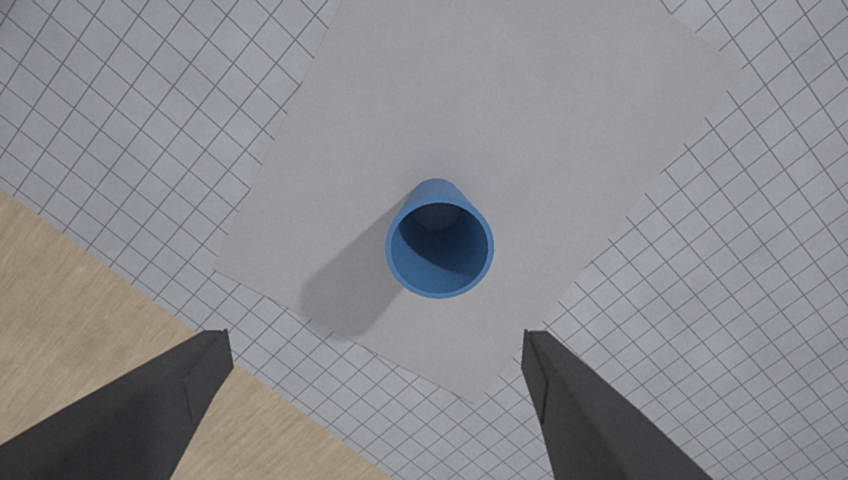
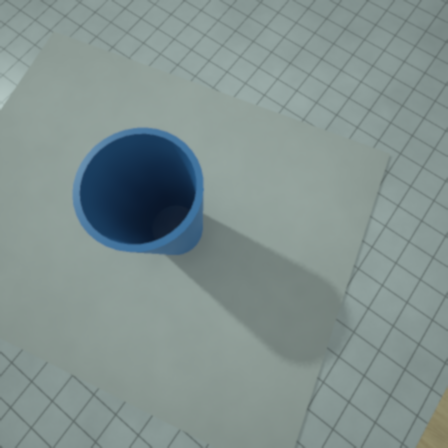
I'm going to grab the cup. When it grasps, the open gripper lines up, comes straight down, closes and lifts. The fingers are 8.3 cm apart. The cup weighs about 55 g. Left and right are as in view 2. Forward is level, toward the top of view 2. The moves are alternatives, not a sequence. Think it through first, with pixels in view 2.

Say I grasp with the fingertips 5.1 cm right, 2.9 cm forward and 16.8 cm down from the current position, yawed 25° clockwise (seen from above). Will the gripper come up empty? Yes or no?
Open fingertips: [195, 265] and [234, 142]
Their height above the table: 6.2 cm
Way in: clear.
The fingers overlap it by 3.8 cm from their tips.
They meet a corner or a slope.
That's too steep for friction to hold.
Answer: Yes

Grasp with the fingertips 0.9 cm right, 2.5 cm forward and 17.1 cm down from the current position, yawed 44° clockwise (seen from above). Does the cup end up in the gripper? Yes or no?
Open fingertips: [106, 262] and [189, 159]
Their height above the table: 5.9 cm
Way in: clear.
The fingers overlap it by 4.1 cm from their tips.
Width at the pads: 6.1 cm
Once gripped, the pads press on it head-on.
Weight: about 55 g
Center of mass: [162, 213], 0.5 cm horizontally from the middle of where it's gripped
The pads can hold that.
Answer: Yes

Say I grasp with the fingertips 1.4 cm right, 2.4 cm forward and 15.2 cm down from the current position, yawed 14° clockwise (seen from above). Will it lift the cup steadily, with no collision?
Open fingertips: [135, 276] and [160, 135]
Their height above the table: 7.7 cm
Way in: clear.
The fingers overlap it by 2.2 cm from their tips.
Width at the pads: 6.3 cm
Once gripped, the pads press on it about 5° from head-on.
Weight: about 55 g
Center of mass: [162, 213], 0.2 cm horizontally from the middle of where it's gripped
The pads can hold that.
Answer: Yes

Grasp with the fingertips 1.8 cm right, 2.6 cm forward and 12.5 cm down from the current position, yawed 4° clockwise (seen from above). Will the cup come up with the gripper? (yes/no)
Open fingertips: [140, 103] and [142, 268]
Their height above the table: 10.4 cm
Way in: clear.
Between the pads: nothing. They close 0.4 cm short of it.
Answer: no

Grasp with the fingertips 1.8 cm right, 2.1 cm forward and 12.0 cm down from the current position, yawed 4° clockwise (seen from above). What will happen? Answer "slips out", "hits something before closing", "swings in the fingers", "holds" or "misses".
Open fingertips: [136, 105] and [138, 280]
Their height above the table: 10.9 cm
Way in: clear.
Between the pads: nothing. They close 0.9 cm short of it.
Answer: misses

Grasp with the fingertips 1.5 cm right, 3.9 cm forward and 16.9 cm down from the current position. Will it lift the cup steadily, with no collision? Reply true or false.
Open fingertips: [152, 129] and [164, 251]
Their height above the table: 6.0 cm
Way in: a finger hits the cup at [159, 240].
Answer: false
